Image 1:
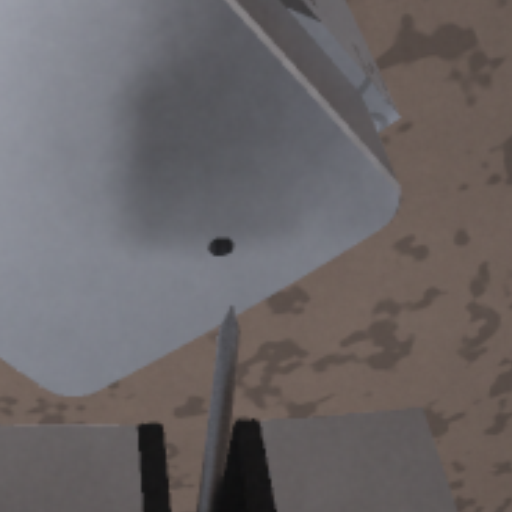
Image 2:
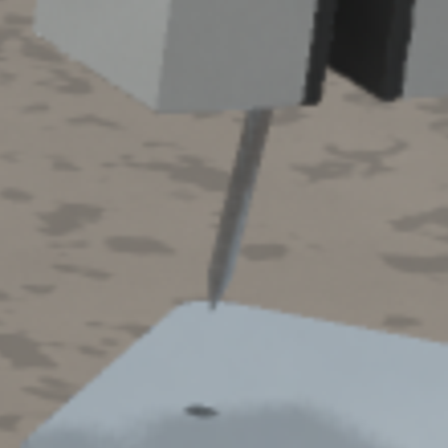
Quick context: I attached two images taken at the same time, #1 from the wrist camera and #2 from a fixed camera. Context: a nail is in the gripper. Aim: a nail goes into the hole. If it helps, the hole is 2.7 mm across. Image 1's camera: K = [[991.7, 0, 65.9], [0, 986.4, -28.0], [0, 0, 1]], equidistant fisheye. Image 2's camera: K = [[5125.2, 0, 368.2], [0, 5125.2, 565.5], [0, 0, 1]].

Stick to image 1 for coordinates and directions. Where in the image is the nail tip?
(231, 306)

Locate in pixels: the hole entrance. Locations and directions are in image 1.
(221, 247)

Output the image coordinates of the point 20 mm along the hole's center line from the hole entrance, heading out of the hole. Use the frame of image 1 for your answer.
(246, 399)

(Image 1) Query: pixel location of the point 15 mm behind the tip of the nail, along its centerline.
(218, 434)

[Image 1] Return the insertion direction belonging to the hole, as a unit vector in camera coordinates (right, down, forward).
[0.00, -0.47, 0.88]

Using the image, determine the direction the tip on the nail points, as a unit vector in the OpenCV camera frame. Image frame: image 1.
[0.19, -0.50, 0.84]

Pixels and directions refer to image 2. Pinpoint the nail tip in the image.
(210, 311)

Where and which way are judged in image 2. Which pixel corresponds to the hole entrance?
(200, 411)

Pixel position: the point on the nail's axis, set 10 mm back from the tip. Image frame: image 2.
(240, 191)

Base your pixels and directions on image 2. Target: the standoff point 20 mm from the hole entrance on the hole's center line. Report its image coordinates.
(226, 174)

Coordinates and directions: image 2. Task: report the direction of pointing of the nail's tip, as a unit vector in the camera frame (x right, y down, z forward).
[-0.24, 0.95, 0.19]

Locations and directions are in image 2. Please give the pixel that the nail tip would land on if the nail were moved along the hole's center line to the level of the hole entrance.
(200, 411)

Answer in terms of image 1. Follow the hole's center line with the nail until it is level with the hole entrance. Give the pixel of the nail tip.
(221, 247)

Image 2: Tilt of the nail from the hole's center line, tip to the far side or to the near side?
Near side

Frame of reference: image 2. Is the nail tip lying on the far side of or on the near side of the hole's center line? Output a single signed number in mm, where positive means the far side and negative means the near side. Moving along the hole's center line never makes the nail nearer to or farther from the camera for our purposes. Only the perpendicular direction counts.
0.0

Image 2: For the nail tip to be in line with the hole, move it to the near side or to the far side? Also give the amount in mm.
0.0 mm
